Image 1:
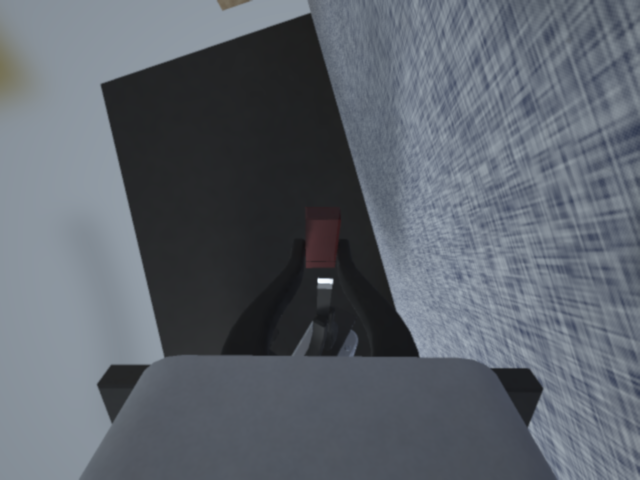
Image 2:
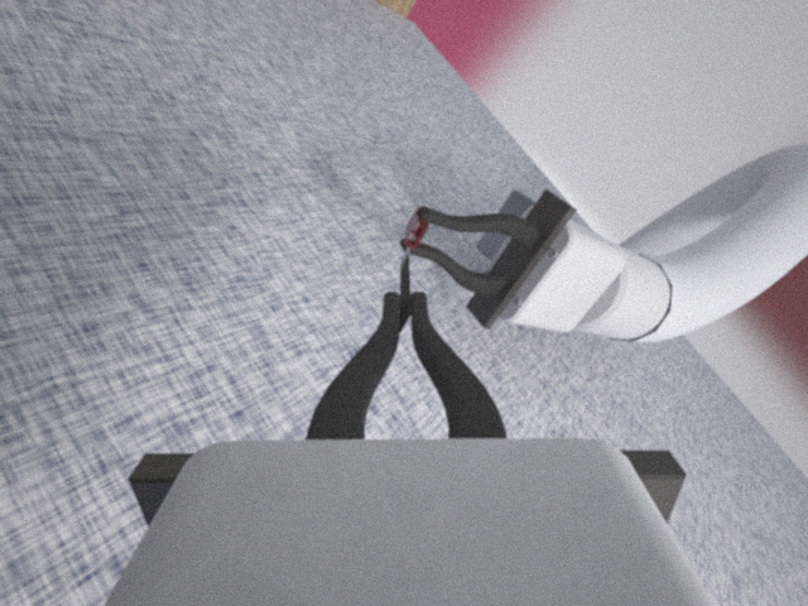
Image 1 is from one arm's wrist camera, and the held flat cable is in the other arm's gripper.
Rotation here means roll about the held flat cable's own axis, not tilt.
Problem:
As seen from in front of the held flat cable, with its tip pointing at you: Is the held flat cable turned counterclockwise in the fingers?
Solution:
Yes
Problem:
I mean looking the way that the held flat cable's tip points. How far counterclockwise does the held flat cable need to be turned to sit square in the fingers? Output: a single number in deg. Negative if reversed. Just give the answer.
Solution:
+27
